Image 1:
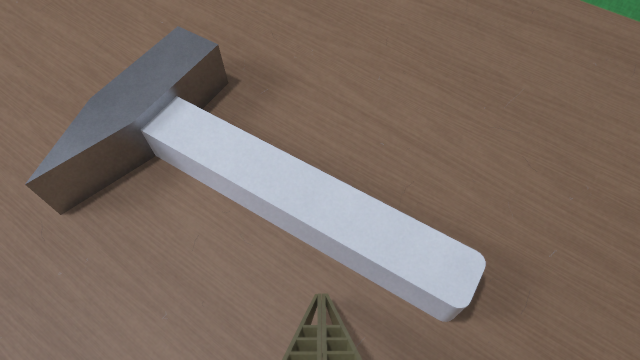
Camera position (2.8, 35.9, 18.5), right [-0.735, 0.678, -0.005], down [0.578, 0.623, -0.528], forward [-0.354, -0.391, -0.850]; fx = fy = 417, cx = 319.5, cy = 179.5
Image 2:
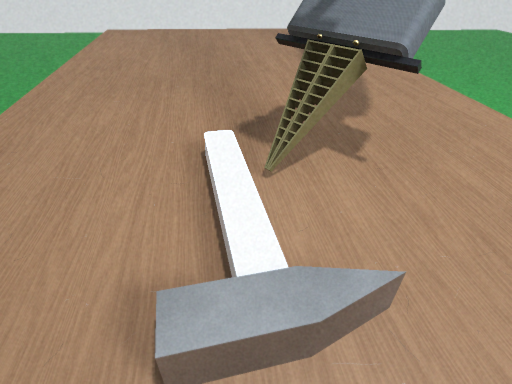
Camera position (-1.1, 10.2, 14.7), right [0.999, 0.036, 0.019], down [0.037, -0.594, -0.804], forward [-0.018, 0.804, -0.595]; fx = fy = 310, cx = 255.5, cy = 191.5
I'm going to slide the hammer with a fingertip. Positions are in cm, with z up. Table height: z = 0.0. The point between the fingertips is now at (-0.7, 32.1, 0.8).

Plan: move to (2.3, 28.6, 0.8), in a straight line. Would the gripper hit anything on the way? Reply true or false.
false
